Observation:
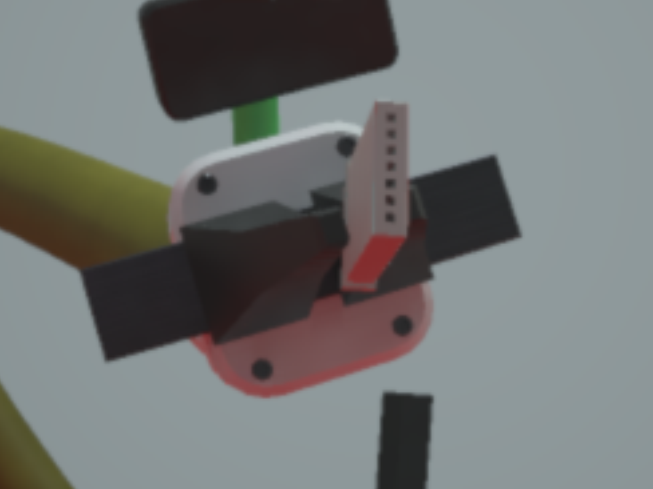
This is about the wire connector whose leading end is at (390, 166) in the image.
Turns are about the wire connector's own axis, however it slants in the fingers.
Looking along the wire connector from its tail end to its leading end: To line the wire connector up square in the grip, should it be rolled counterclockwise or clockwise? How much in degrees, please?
Clockwise, 20.7°
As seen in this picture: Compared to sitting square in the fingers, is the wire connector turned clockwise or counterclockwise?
Clockwise
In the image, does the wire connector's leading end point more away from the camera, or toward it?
Toward
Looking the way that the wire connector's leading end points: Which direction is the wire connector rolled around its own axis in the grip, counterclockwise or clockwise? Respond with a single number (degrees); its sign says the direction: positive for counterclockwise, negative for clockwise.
+20.7
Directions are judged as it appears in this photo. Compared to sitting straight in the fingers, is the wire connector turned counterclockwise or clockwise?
Clockwise
